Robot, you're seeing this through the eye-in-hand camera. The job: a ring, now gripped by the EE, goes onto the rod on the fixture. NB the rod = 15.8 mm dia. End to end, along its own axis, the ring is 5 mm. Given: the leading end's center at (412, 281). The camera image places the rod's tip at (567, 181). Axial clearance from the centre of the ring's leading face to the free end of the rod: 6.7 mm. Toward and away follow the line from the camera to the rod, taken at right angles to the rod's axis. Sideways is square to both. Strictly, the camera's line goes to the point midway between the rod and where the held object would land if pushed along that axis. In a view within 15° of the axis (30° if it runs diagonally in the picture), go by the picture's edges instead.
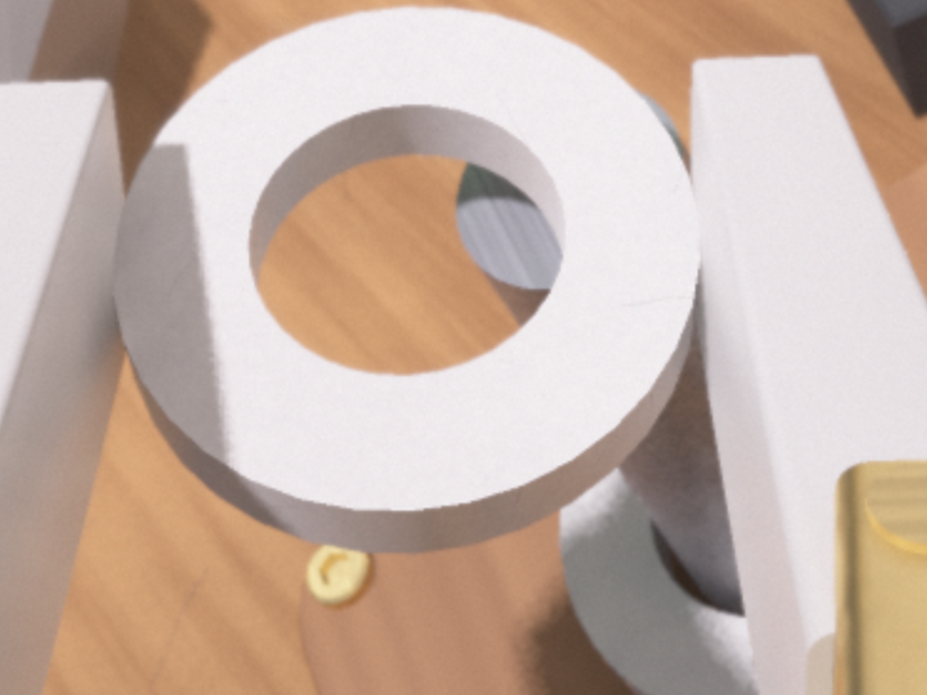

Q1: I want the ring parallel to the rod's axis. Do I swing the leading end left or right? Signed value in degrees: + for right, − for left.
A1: +17
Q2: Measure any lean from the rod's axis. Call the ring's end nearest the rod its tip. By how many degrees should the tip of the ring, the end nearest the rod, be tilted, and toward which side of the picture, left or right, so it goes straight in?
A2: 17° to the right
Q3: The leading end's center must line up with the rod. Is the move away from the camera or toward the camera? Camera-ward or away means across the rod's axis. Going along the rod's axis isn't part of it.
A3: away
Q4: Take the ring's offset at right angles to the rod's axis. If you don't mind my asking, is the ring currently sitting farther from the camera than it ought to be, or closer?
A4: closer
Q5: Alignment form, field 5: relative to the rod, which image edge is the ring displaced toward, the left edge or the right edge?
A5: Left edge
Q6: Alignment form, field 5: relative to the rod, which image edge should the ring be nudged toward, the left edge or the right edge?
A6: Right edge
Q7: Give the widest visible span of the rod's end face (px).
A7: 242 px
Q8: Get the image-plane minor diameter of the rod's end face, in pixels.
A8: 189 px
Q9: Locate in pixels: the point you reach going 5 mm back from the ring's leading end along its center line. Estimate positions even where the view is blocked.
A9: (407, 234)
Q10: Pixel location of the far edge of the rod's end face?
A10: (514, 108)
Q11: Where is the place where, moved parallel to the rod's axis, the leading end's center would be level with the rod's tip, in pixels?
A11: (452, 336)
